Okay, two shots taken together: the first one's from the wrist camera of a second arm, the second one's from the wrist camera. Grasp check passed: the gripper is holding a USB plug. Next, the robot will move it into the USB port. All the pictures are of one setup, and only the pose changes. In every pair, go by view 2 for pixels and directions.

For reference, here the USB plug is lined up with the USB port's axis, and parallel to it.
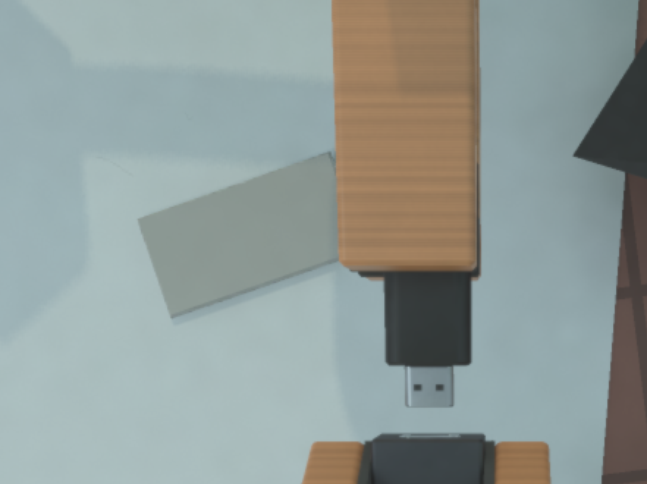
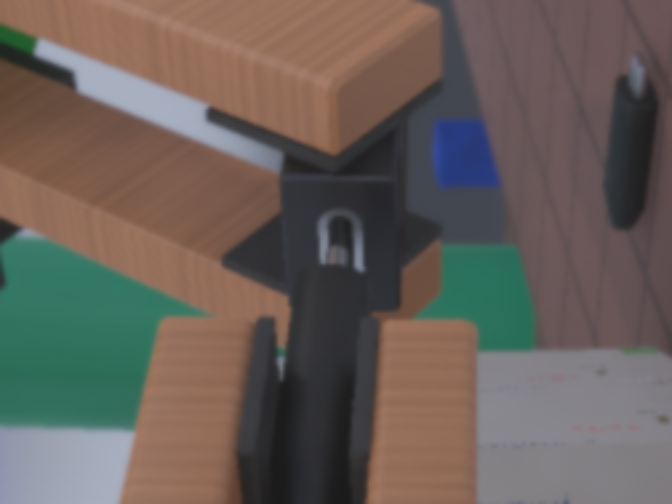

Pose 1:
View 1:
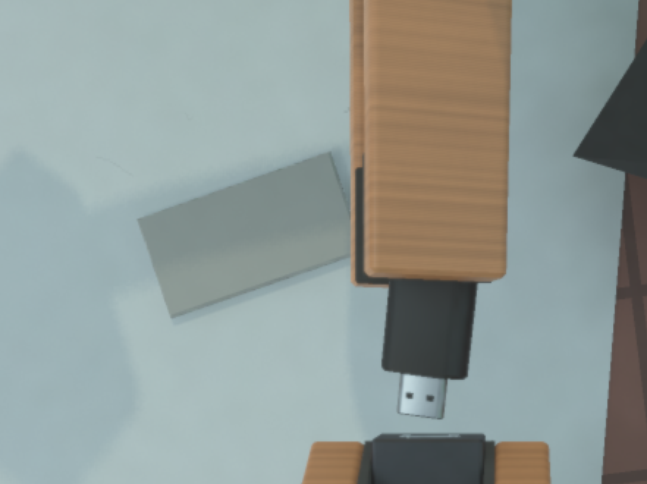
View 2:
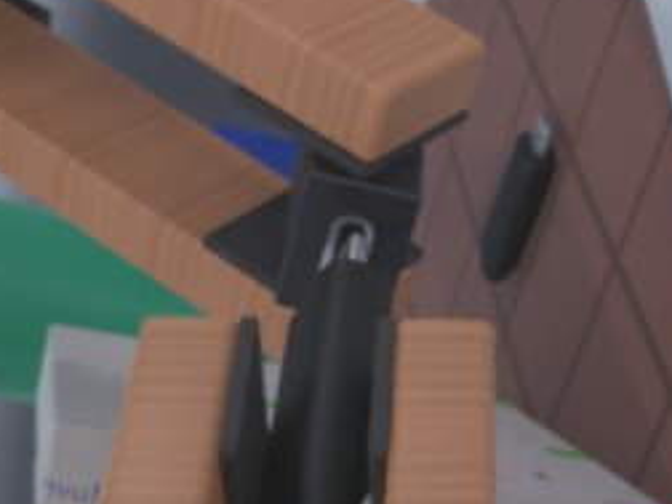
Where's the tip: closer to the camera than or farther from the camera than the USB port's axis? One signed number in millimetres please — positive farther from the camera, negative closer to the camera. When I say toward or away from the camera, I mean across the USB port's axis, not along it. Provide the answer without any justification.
-1.7
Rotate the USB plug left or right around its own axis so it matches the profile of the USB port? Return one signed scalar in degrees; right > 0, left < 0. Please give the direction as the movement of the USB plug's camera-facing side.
-12
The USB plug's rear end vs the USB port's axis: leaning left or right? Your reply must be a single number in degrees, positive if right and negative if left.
-2
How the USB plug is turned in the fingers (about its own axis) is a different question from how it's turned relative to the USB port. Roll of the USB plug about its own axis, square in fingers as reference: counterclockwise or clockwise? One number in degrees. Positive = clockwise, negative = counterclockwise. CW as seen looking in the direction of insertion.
26

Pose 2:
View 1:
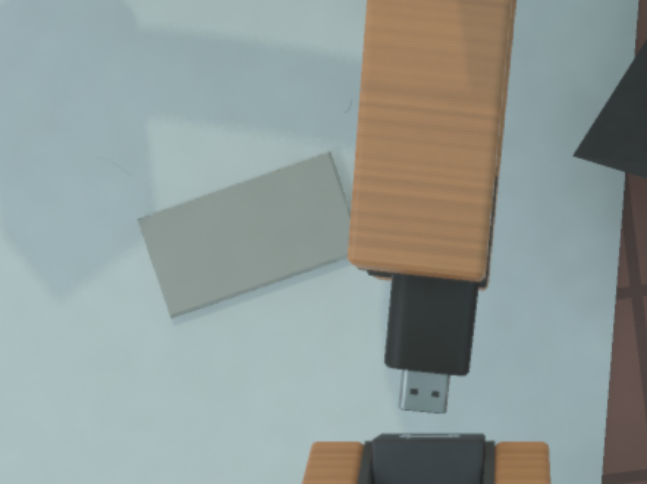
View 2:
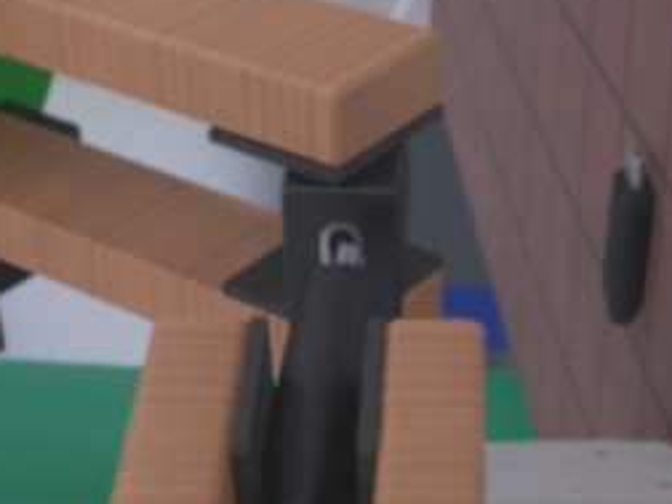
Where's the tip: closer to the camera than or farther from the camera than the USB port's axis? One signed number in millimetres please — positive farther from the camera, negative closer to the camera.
-1.6
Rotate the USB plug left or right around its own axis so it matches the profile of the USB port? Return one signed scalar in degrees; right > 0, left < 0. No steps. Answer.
10
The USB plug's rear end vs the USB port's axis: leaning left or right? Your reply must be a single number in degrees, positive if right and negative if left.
-2
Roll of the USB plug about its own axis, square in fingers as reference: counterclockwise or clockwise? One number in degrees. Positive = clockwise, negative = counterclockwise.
-10
